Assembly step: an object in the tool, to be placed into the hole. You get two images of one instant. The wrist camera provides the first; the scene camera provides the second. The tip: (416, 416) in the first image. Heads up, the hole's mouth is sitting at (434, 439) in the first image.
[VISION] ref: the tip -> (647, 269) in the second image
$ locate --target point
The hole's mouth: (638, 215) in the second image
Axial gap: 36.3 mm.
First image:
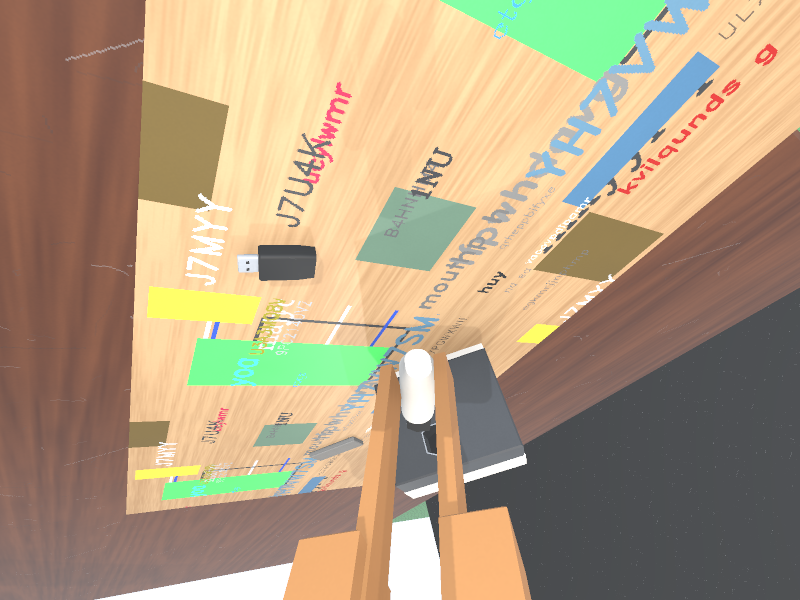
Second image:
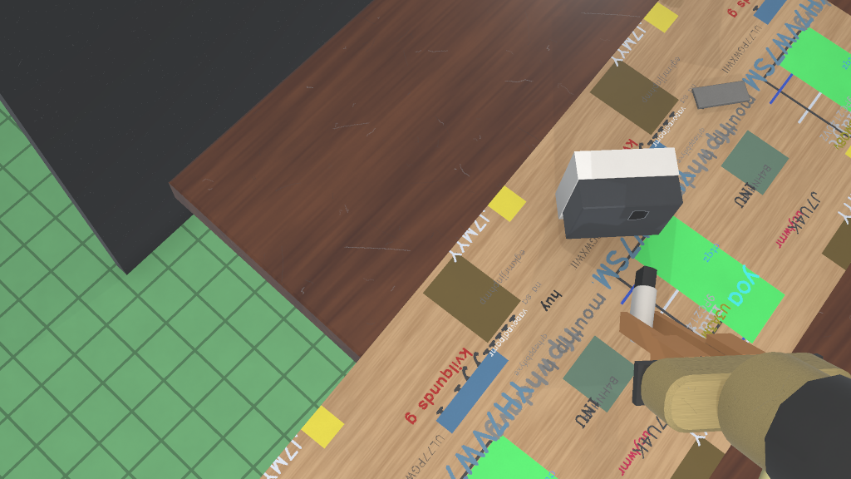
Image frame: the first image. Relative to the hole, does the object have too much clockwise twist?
Yes.
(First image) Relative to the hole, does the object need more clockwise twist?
No.
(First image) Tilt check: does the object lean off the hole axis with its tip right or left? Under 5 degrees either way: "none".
left
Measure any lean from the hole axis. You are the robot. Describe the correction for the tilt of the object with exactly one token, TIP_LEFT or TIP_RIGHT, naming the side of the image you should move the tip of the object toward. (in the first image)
TIP_RIGHT
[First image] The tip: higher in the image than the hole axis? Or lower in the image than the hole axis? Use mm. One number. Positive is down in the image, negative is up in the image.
-0.6
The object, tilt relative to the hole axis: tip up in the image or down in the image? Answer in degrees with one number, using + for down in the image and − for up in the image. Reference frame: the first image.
+5
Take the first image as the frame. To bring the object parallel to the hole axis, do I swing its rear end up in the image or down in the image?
down
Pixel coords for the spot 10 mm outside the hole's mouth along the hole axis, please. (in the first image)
(430, 434)
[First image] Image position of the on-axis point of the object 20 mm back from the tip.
(417, 396)
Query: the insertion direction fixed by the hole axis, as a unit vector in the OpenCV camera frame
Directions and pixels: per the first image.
[0.26, 0.51, 0.82]
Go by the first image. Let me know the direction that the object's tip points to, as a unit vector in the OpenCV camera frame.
[0.02, 0.61, 0.79]
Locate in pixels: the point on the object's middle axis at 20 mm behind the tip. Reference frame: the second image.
(643, 300)
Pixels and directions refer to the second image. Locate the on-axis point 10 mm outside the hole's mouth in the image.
(640, 230)
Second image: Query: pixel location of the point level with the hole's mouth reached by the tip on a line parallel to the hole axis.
(638, 215)
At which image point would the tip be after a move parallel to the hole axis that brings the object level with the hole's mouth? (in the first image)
(433, 438)
